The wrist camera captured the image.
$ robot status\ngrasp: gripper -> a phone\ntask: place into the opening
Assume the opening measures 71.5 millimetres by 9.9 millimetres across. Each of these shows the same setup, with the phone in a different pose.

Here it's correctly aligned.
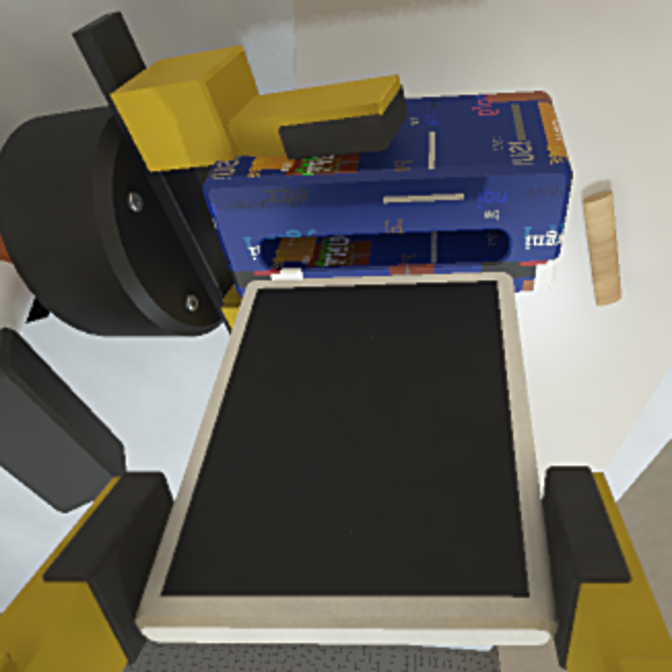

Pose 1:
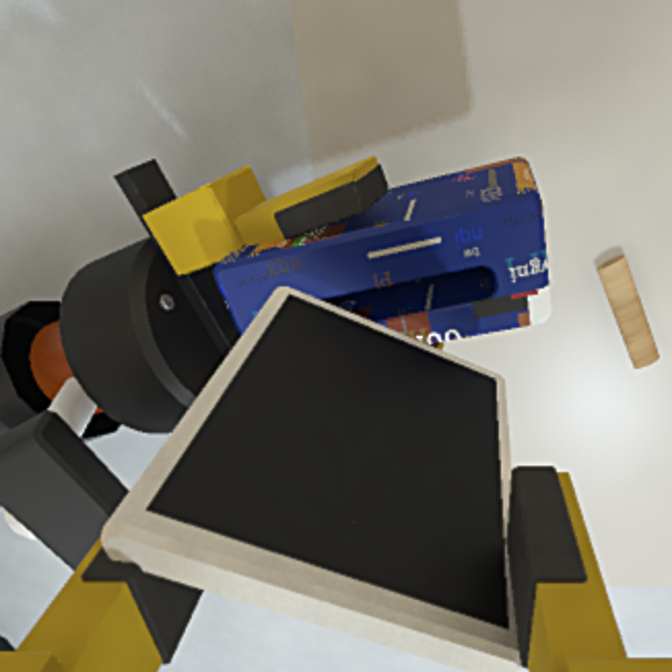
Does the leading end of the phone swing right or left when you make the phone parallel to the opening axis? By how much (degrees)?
0°
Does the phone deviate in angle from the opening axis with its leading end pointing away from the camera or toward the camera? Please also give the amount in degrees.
0°
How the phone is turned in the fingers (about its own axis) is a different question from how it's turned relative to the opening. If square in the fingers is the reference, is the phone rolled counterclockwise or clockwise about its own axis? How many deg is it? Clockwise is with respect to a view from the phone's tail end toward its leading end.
Clockwise, 24°
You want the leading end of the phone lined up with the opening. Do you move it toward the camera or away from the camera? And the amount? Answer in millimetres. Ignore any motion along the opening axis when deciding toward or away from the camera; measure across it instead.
Toward, 4 mm
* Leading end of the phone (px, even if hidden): (392, 343)
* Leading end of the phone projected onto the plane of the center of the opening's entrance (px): (397, 324)

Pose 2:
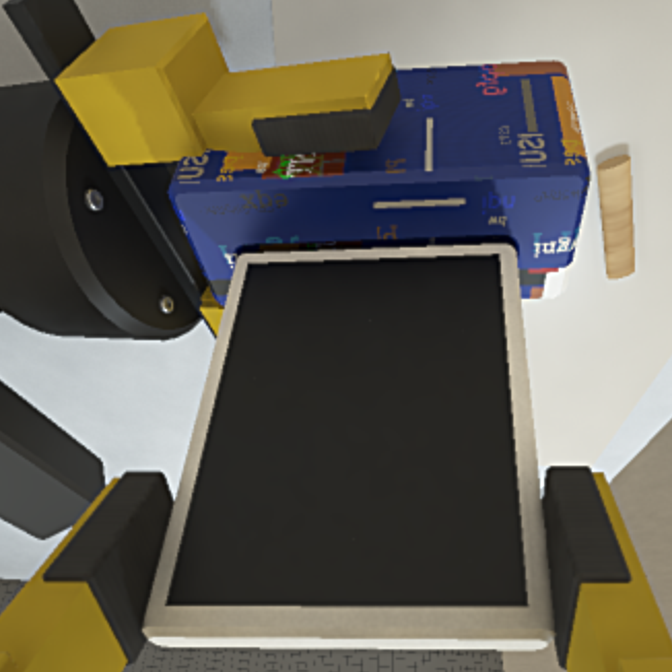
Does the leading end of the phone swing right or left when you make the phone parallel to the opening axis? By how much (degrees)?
0°
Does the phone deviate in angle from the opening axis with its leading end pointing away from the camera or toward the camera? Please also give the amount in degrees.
0°
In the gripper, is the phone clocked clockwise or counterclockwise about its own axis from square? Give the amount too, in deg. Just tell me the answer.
0°
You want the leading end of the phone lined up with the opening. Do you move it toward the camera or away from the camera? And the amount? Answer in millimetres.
0 mm
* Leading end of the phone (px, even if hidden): (375, 260)
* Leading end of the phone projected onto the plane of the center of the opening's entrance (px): (375, 258)

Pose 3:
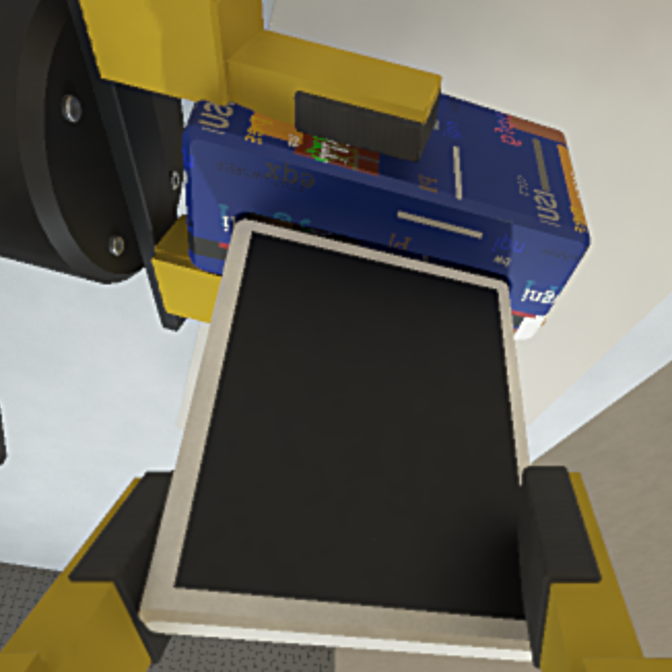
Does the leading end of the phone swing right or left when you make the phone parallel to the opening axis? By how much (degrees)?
0°
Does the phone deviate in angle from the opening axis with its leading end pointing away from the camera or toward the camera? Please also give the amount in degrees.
0°
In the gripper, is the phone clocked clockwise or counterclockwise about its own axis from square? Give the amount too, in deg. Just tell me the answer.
Clockwise, 19°
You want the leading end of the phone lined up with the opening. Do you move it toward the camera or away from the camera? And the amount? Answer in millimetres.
0 mm
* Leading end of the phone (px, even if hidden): (377, 263)
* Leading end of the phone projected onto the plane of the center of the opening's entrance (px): (377, 263)
